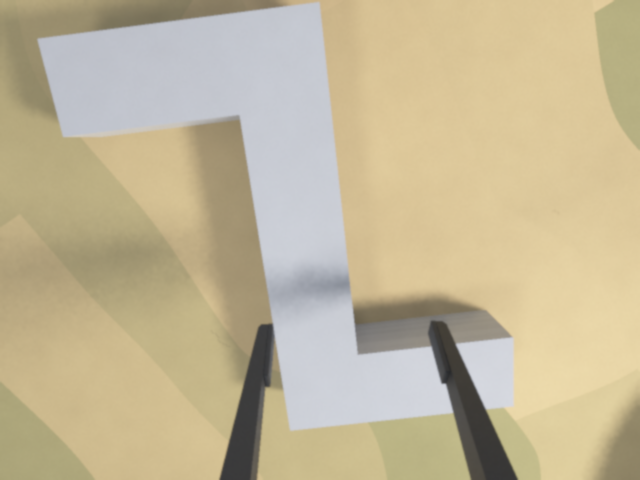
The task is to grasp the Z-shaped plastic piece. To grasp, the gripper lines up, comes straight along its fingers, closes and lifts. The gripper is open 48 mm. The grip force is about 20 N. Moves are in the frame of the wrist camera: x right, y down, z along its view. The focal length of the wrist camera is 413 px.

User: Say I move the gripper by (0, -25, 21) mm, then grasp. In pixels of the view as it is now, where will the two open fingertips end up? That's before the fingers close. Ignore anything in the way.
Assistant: (281, 247) and (414, 245)

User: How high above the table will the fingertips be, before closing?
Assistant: 19 mm

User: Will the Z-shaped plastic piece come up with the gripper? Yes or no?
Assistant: No

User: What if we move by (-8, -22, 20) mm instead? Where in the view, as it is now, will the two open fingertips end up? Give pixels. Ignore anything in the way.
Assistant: (257, 256) and (391, 254)

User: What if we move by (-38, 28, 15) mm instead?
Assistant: (168, 400) and (307, 397)

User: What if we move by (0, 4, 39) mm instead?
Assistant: (284, 319) and (403, 317)

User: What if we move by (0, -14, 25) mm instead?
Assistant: (281, 276) and (411, 274)

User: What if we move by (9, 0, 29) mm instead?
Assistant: (305, 312) and (431, 310)

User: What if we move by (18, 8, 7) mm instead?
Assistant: (330, 348) and (476, 346)
